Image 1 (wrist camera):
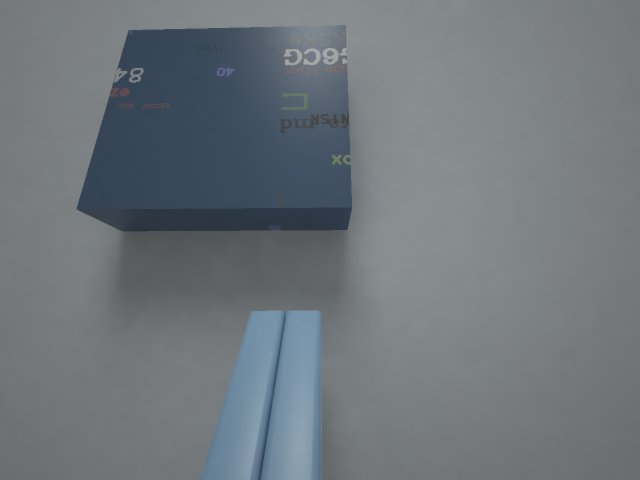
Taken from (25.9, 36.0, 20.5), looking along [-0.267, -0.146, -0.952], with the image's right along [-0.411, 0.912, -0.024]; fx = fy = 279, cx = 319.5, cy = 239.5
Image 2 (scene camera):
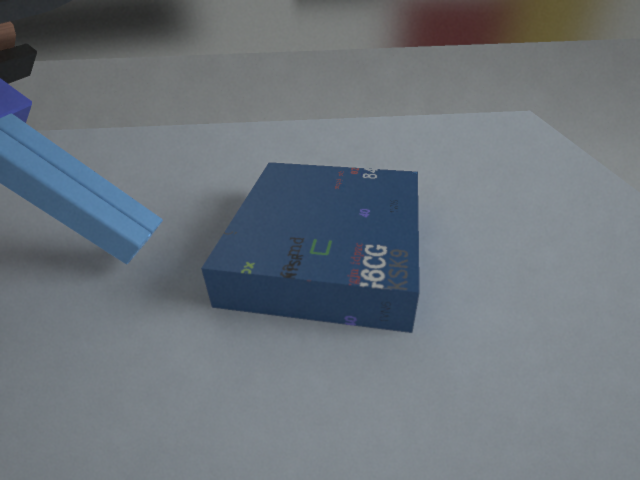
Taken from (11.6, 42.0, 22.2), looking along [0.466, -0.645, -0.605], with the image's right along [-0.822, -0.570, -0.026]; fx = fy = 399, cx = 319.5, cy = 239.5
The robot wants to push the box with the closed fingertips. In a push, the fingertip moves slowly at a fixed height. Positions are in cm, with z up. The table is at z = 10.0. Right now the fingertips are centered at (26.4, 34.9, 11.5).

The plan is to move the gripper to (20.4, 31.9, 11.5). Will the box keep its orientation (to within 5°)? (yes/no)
no

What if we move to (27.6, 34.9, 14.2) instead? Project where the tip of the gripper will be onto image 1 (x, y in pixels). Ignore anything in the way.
(245, 382)

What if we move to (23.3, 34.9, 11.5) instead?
(328, 240)
